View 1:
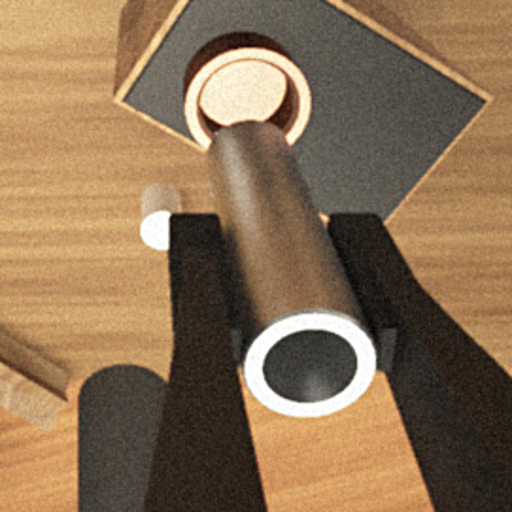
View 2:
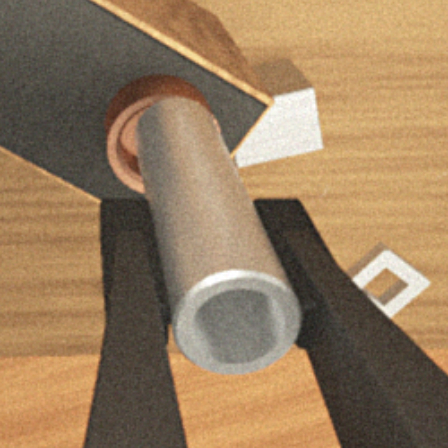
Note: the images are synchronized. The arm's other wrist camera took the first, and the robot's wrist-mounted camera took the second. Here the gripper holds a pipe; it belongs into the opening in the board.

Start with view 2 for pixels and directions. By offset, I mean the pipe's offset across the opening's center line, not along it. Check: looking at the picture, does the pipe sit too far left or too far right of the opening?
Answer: Too far right
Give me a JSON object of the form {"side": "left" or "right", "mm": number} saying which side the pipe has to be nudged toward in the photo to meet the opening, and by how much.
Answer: {"side": "left", "mm": 3}
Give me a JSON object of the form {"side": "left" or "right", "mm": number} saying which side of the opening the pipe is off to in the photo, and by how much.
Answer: {"side": "right", "mm": 3}
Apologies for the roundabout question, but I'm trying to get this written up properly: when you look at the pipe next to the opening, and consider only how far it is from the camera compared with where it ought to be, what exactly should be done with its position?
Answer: Move it farther from the camera
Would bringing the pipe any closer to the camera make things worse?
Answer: Yes
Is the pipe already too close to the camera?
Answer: Yes
